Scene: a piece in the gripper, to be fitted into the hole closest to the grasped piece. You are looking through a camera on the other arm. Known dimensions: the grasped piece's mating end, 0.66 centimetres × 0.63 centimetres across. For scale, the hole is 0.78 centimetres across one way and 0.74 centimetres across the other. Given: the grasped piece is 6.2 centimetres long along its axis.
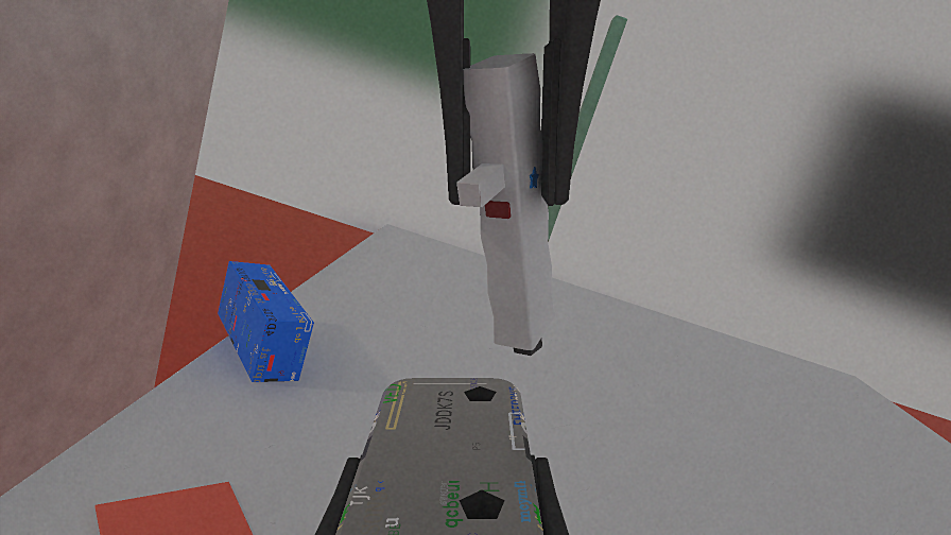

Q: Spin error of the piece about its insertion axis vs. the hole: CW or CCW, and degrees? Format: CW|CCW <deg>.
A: CW 27.4
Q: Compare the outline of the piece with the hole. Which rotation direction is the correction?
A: Counterclockwise
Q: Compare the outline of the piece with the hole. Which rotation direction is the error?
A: Clockwise
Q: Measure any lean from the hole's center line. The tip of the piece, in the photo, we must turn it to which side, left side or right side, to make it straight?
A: left
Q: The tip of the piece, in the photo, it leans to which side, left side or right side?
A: right
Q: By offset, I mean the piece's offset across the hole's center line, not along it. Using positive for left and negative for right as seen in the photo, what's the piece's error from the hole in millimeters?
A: -10.6 mm
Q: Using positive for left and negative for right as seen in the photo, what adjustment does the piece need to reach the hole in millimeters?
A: +10.6 mm
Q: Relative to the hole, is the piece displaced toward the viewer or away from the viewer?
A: Toward the viewer
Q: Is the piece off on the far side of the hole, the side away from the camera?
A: No
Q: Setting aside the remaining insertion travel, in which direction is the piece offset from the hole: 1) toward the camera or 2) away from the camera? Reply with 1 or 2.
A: 1
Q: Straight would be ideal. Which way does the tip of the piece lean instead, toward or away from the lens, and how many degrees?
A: Away from the lens, 13.2°
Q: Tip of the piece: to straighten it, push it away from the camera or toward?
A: Toward
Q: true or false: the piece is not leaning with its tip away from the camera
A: false
